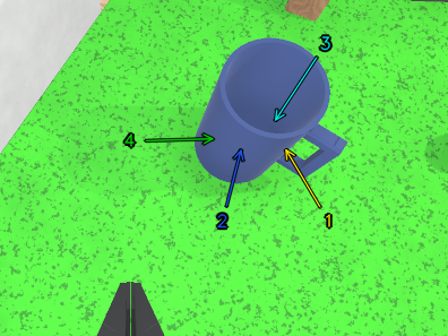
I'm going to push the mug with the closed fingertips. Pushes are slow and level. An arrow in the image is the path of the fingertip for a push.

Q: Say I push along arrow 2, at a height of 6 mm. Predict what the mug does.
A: It slides along with almost no turn.
